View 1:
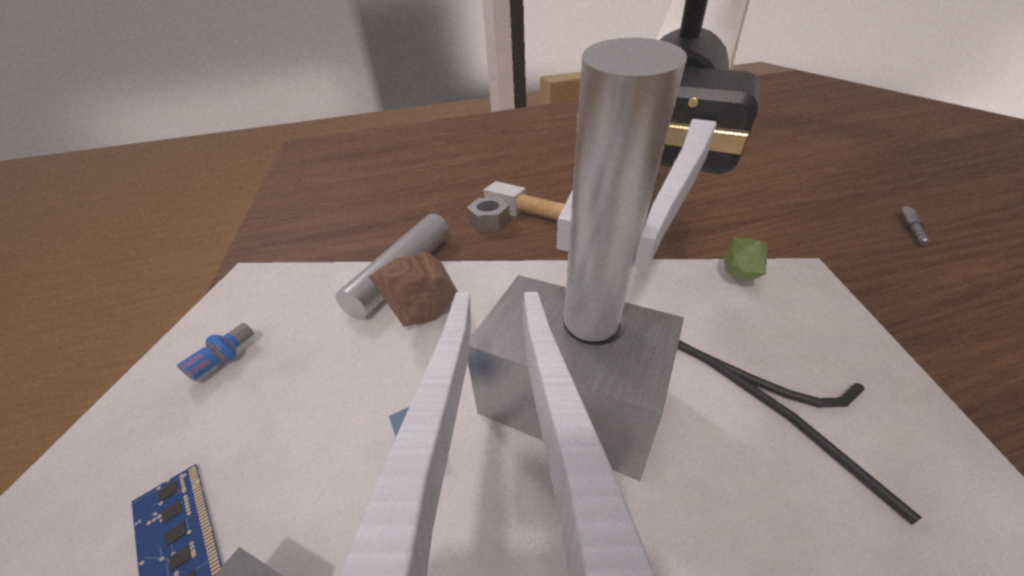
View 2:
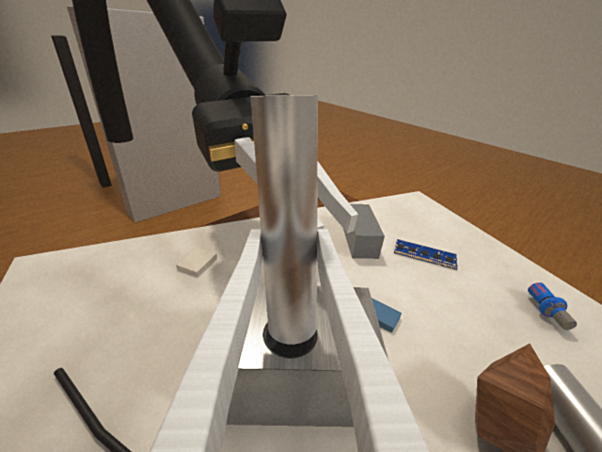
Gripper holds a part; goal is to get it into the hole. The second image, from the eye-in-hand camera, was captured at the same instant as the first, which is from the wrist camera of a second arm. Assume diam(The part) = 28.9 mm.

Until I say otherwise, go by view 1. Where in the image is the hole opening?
(593, 322)

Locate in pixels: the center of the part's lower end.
(591, 318)

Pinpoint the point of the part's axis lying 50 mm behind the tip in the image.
(602, 249)

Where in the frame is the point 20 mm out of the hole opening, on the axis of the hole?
(596, 294)

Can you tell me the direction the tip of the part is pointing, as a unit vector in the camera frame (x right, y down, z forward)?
[0.06, 0.65, 0.76]

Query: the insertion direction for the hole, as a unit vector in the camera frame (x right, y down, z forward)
[0.05, 0.77, 0.63]

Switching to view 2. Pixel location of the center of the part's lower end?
(292, 325)

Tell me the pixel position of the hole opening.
(290, 333)

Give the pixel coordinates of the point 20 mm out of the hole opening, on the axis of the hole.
(291, 310)

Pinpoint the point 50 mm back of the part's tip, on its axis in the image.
(289, 252)

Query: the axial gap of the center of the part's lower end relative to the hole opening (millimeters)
4.7 mm

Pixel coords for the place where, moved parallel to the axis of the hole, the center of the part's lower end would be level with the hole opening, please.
(292, 330)

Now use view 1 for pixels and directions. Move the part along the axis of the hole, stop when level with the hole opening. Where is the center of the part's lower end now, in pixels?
(590, 324)

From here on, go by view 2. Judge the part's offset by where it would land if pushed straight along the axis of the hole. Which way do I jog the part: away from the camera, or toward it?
toward

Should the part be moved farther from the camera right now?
No

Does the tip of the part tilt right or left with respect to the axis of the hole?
right

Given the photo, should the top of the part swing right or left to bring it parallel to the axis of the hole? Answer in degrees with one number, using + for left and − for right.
-4

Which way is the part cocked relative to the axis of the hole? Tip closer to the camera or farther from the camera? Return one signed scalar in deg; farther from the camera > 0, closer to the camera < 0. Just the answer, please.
-9
